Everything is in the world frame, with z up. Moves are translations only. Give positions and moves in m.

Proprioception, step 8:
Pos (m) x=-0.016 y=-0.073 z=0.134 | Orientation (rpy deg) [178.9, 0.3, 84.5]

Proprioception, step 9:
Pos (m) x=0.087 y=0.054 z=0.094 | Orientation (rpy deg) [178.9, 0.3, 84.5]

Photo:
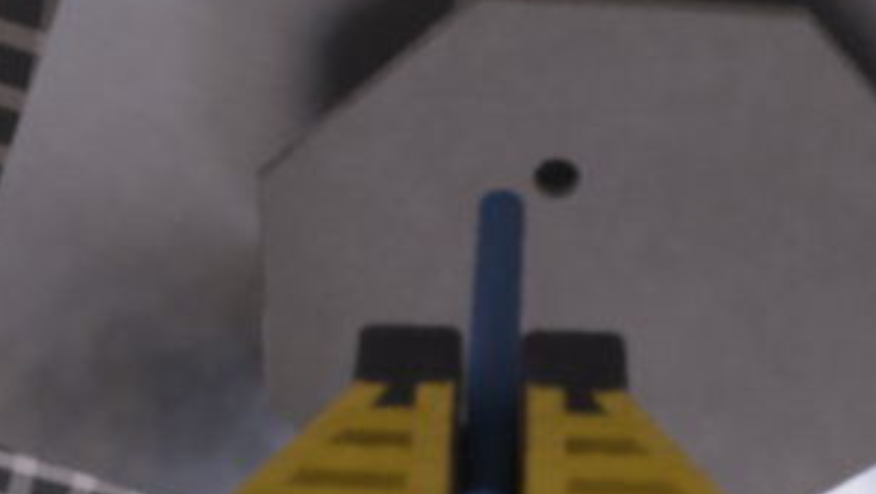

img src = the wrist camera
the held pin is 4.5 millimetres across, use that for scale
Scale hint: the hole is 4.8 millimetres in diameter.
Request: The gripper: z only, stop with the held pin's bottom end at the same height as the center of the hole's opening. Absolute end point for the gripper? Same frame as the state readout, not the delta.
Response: x=0.087 y=0.054 z=0.083
